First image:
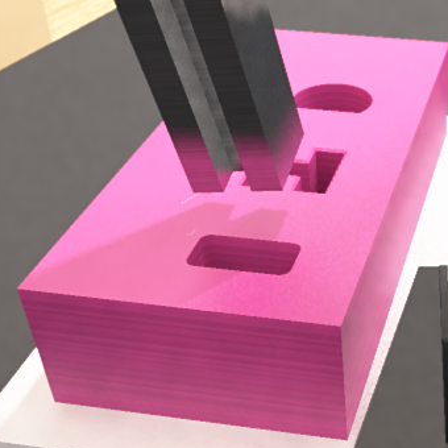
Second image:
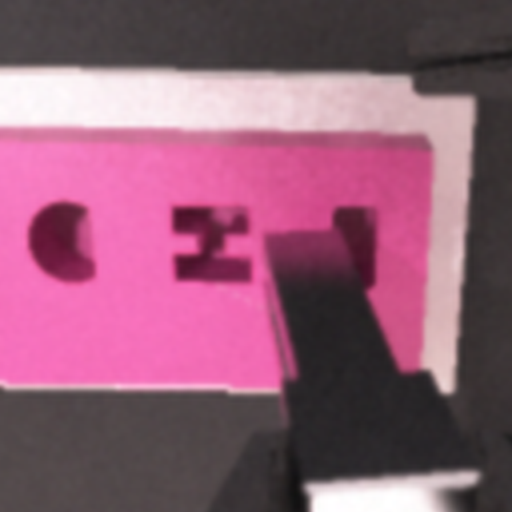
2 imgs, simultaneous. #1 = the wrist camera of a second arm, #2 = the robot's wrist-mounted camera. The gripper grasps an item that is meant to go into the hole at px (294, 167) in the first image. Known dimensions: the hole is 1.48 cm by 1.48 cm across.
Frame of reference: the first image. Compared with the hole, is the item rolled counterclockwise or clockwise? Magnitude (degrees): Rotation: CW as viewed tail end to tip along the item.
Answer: 1 degree counterclockwise
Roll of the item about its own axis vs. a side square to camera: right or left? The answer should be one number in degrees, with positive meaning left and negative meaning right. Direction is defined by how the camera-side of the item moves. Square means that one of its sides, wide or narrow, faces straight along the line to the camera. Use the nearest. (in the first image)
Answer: 27
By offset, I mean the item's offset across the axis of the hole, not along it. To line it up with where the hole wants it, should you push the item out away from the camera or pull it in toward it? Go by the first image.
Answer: Push out
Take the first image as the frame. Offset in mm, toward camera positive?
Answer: 15.9 mm
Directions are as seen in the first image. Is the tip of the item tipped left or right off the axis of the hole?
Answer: Right
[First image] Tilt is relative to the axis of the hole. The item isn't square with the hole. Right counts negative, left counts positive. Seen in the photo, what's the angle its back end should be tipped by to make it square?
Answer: -10°
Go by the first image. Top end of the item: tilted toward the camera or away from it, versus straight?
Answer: Toward
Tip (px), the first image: [250, 162]
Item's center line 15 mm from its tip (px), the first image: [220, 77]
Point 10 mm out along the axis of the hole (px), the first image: [289, 114]
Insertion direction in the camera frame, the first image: [-0.01, 0.78, 0.62]
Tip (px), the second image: [300, 267]
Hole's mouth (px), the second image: [212, 246]
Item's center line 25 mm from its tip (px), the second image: [319, 326]
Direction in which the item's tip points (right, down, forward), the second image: [-0.16, -0.56, 0.81]
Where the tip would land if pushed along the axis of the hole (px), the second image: [302, 253]
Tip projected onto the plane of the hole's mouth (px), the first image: [257, 219]
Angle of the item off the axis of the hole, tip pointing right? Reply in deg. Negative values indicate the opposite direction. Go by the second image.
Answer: -9
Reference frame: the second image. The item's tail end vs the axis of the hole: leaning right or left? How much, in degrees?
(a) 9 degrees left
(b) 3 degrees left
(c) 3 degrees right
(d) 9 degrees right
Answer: d
